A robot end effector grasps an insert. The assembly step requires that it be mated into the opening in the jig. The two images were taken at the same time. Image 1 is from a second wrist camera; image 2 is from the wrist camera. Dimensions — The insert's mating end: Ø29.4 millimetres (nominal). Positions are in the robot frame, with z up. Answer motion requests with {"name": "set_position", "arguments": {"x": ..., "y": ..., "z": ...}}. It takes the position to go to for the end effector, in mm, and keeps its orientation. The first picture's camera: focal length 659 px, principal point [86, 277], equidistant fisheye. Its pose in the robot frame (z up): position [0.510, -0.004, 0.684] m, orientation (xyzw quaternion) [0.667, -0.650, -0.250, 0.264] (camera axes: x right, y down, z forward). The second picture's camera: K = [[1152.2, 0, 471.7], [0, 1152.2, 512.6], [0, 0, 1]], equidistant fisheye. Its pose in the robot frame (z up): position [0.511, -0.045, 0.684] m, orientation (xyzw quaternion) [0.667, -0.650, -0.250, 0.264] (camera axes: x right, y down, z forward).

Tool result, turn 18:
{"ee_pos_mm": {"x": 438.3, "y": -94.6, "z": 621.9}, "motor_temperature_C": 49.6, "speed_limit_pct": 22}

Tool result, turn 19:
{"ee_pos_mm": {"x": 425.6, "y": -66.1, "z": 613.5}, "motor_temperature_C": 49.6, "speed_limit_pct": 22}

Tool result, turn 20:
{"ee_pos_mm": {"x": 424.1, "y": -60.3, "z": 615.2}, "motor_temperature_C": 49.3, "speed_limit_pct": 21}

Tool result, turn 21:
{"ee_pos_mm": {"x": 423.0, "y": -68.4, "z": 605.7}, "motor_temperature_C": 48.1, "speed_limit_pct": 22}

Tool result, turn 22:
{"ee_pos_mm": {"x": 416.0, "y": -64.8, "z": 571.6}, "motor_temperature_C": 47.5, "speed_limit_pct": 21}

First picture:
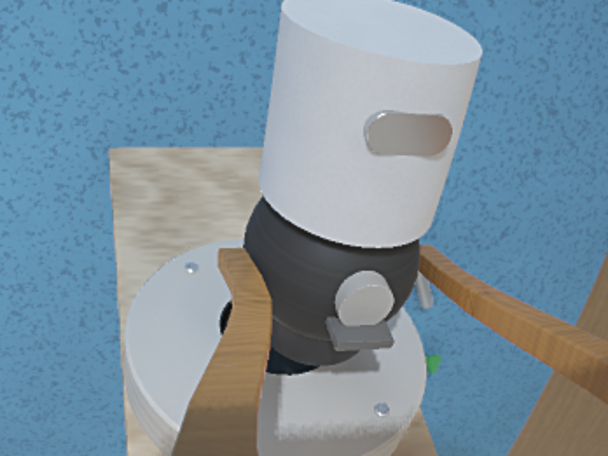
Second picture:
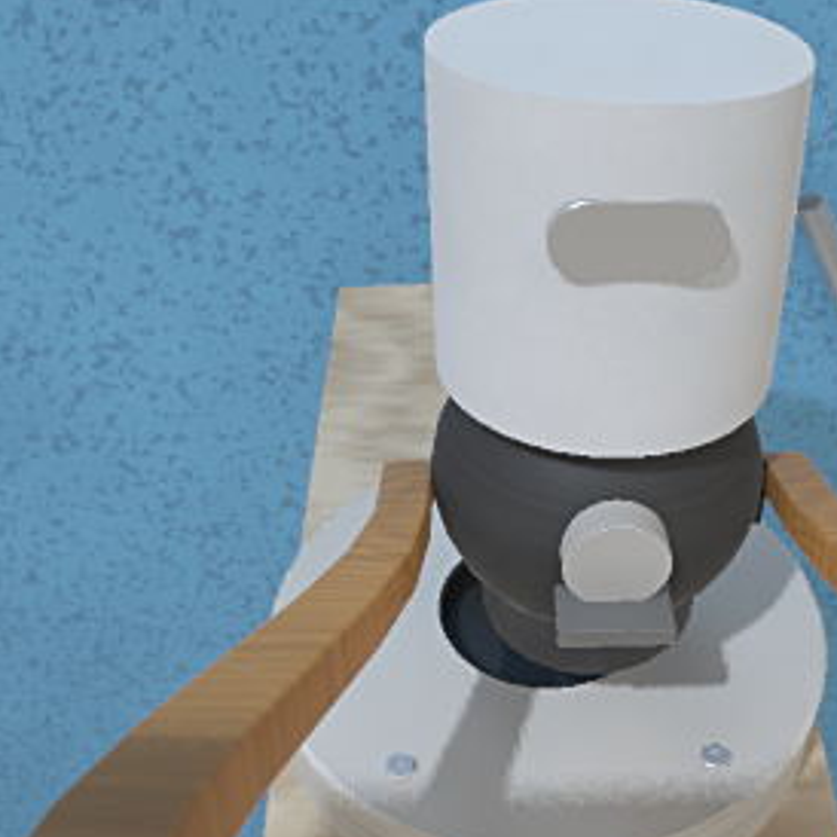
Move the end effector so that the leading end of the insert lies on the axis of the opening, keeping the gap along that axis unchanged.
{"name": "set_position", "arguments": {"x": 415.7, "y": -59.7, "z": 563.2}}
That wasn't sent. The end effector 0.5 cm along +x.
{"name": "set_position", "arguments": {"x": 421.0, "y": -64.8, "z": 571.6}}
